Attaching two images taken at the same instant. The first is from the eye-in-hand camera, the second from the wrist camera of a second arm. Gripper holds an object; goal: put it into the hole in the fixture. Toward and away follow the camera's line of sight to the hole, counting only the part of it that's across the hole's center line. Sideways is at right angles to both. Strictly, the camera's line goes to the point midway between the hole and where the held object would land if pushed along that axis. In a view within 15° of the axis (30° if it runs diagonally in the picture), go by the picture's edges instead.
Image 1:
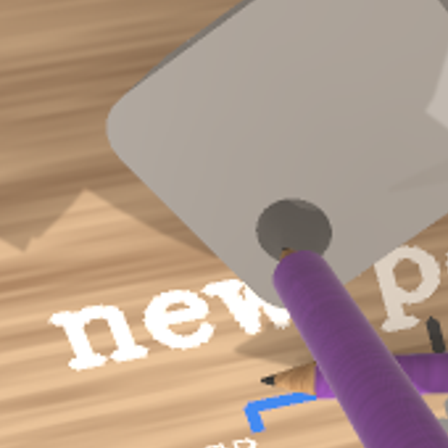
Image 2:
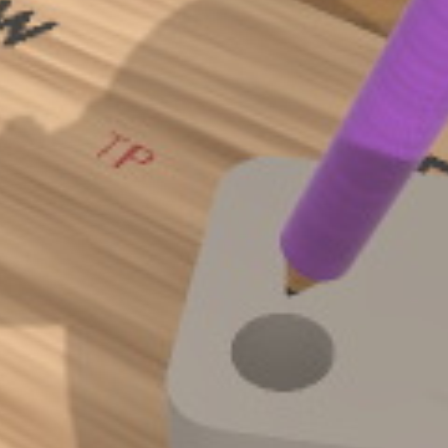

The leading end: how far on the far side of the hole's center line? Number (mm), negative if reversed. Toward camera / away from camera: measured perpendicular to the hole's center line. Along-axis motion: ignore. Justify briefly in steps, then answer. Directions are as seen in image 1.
Image 1: leading end at [284, 249], hole at [294, 232]
Image 2: leading end at [289, 293], hole at [282, 351]
Let g be the gap along the axis, d the offset away from image 1's camera, and s the offset to the right in image 1
s ≈ -0.5 mm
In image 1 it looks 3.6 mm out along the axis: 0.43 g + 0.9 d = 3.6
In image 2 it looks 7.5 mm out along the axis: 0.66 g - 0.3 d - 0.69 s = 7.5
Solving: g = 10.4 mm, d = -1.0 mm
Answer: -1.0
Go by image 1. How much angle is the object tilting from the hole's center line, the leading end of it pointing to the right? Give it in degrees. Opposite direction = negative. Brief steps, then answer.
Leading end at [284, 249]
50 mm back along its center line: [366, 378]
If it were straight, that would be at [227, 402]
The difference has a component of 122.7 px to the right
At about 7.39 px/mm, that's 122.7 / 7.39 = 16.6 mm
Its back end leans asin(16.6 / 50) = 19° that way, so its leading end points to the left
Answer: -19
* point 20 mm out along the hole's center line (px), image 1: [277, 278]
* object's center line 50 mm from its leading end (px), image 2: [428, 64]
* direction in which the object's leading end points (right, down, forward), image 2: [-0.29, 0.37, 0.88]
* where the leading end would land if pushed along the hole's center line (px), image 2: [288, 347]
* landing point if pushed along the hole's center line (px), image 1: [293, 227]
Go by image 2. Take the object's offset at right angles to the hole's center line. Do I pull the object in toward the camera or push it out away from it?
Pull it in toward the camera, 0.8 mm.
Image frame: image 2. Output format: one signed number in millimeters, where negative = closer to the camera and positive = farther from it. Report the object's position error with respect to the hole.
0.8
